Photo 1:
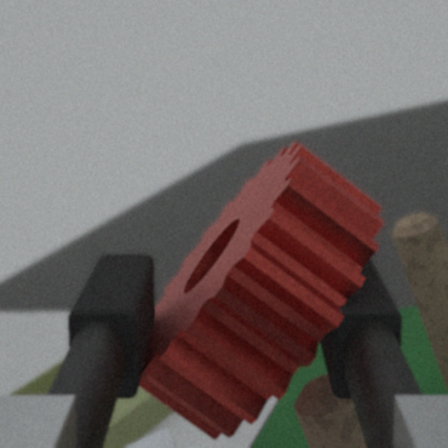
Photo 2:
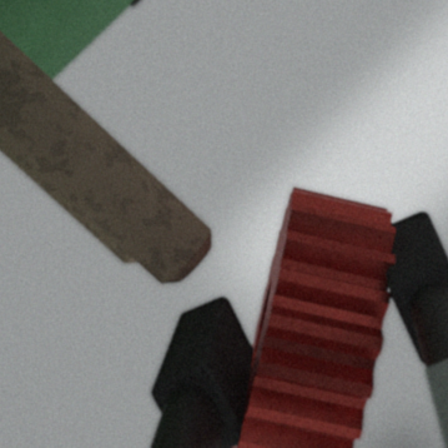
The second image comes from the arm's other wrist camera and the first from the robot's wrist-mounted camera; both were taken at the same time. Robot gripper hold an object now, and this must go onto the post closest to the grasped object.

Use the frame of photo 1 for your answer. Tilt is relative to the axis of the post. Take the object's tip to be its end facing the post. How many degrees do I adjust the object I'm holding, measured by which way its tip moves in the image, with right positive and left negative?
-31°

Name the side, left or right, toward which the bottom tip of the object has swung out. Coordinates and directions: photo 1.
right

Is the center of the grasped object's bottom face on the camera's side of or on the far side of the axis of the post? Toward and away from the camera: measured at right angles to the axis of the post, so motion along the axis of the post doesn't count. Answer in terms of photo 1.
Camera's side

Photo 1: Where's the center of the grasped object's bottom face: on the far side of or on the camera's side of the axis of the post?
Camera's side

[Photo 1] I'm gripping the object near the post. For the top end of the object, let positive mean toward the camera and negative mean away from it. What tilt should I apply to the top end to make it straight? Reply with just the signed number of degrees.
3

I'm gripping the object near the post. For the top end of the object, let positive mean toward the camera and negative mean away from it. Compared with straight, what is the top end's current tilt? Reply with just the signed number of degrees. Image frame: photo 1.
-3
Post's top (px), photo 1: x=323, y=385
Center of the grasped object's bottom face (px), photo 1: x=290, y=314
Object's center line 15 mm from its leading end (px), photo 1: x=217, y=260
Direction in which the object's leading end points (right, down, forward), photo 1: [0.79, 0.60, 0.11]
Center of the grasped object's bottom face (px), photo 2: x=261, y=323
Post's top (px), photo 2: x=194, y=264
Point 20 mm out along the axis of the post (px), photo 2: x=281, y=344
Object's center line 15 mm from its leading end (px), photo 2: x=349, y=343
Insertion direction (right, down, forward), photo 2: [-0.71, -0.69, -0.15]
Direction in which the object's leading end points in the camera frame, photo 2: [-0.97, -0.23, -0.06]
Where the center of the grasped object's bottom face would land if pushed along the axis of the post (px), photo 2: x=197, y=264
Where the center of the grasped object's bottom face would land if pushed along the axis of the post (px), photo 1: x=320, y=391

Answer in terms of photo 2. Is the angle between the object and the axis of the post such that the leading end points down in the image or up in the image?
Down

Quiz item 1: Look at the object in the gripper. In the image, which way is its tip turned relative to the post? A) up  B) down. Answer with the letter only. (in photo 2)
B

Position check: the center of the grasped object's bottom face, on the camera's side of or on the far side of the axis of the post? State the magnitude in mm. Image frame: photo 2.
Camera's side, 2 mm
